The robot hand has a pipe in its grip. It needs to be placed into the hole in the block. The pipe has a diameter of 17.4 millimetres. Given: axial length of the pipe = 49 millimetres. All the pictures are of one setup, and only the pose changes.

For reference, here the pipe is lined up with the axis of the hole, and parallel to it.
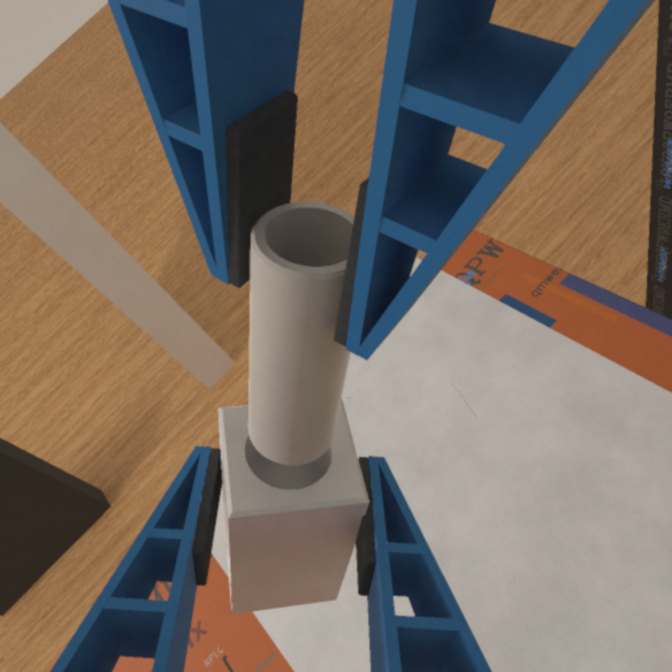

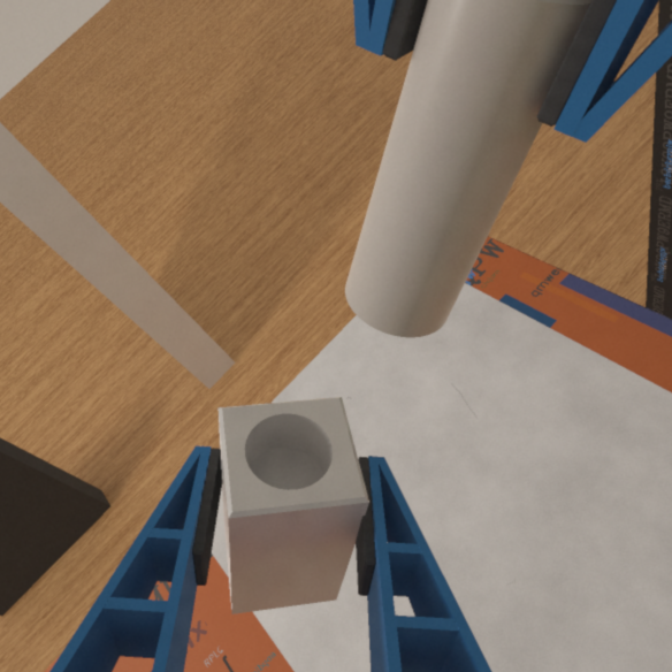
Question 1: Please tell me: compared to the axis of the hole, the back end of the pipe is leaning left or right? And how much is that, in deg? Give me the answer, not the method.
4.7 degrees right

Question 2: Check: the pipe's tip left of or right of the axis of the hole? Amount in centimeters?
1.45 cm right

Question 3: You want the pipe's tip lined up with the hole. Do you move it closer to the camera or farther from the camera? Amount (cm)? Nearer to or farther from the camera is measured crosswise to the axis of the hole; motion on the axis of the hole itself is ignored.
0.61 cm closer

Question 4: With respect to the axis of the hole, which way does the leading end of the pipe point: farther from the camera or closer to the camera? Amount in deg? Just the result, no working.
1.0 degrees closer

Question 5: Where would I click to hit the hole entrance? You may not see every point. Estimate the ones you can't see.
(288, 449)

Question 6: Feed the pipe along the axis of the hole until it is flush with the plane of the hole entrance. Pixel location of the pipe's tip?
(359, 439)

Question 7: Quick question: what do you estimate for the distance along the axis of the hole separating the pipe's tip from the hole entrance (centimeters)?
4.26

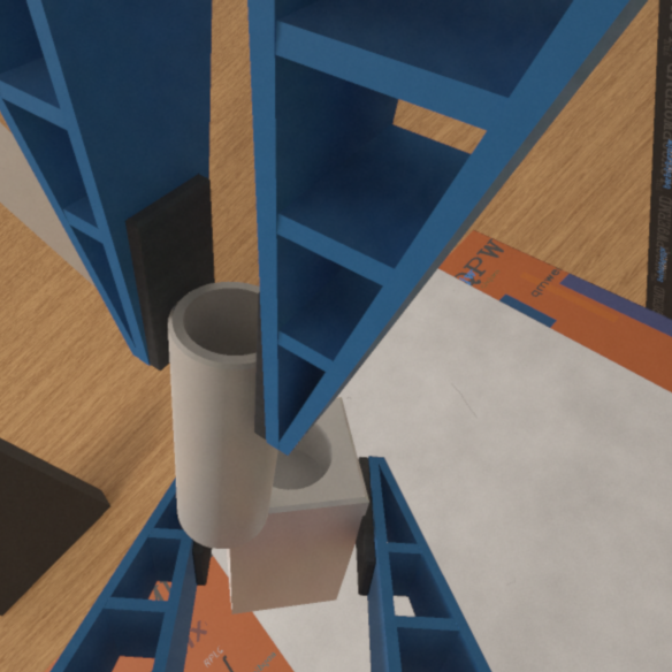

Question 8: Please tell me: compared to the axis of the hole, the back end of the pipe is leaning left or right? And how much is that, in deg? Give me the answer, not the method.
2.6 degrees right

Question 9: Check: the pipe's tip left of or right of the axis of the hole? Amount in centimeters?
1.27 cm left

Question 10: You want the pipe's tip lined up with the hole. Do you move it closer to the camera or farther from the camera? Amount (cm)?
1.48 cm farther

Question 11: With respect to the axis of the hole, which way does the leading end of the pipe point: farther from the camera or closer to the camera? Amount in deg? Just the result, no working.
3.5 degrees closer

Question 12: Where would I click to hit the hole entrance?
(288, 449)

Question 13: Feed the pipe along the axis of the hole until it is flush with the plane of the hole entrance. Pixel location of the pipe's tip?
(223, 513)

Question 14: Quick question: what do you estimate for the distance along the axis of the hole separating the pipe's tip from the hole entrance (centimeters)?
0.31

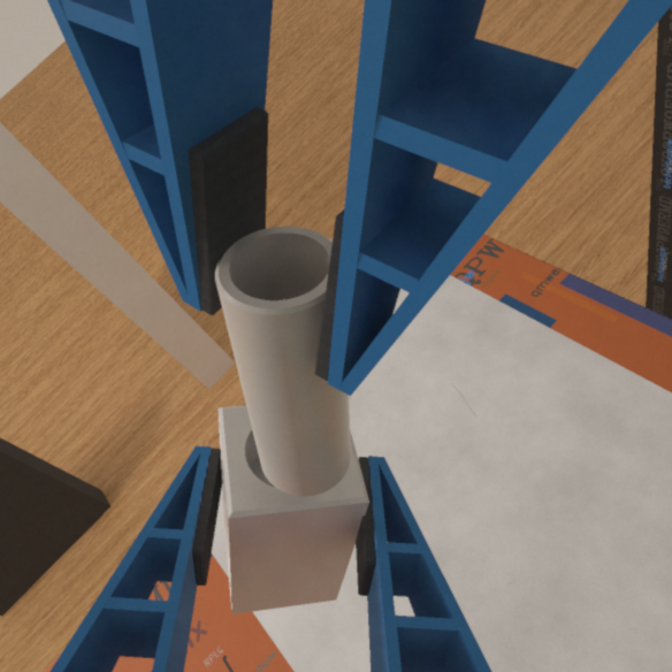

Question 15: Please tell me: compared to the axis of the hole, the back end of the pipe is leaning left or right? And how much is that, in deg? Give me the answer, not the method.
8.4 degrees left

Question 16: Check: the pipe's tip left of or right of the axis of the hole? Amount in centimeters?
0.34 cm right

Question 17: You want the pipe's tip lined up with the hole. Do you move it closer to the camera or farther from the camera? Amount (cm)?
0.67 cm farther

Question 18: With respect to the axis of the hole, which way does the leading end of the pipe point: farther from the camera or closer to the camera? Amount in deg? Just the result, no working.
1.5 degrees farther

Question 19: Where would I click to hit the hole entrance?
(288, 449)

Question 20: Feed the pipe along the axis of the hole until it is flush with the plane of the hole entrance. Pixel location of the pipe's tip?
(301, 480)

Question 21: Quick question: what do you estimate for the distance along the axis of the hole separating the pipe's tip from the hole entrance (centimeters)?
0.98
